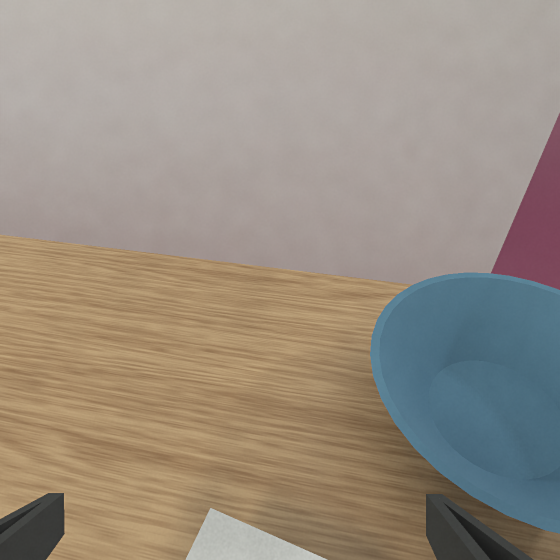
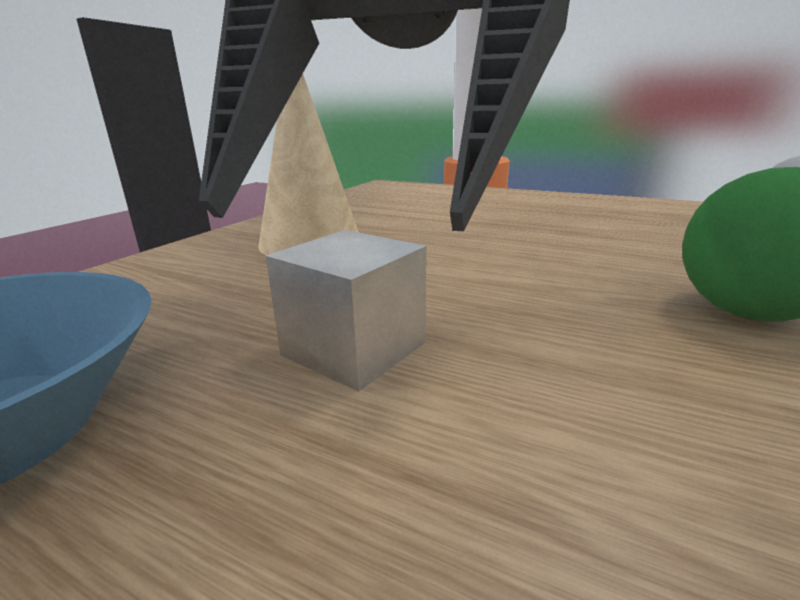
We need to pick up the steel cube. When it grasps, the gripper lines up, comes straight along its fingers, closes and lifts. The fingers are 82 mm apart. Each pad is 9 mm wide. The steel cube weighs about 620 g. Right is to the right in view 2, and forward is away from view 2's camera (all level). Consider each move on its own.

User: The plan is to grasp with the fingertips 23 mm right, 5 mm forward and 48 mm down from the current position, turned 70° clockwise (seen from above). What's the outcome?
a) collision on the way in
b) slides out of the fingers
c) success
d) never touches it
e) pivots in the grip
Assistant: b

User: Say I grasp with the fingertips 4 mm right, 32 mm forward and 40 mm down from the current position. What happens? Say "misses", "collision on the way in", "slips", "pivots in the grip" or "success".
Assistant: success

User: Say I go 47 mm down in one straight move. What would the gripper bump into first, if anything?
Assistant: Nothing
